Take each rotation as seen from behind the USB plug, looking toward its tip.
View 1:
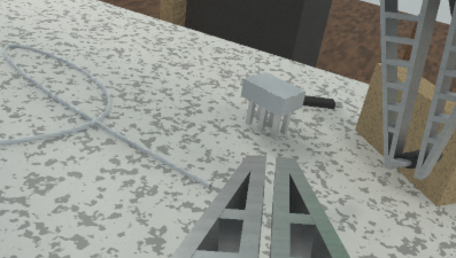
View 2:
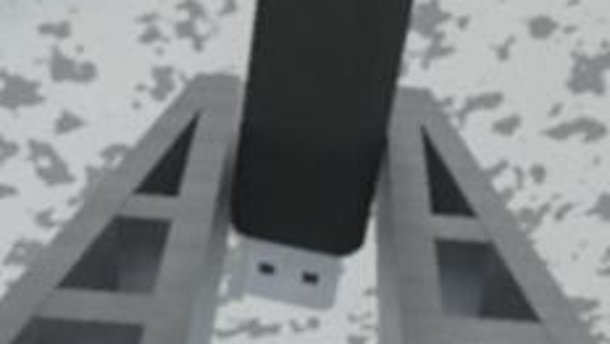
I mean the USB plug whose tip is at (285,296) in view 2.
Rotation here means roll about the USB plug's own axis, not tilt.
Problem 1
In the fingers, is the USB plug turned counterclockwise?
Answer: no

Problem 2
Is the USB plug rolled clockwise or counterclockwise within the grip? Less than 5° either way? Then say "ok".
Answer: clockwise

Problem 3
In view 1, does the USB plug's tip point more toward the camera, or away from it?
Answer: toward
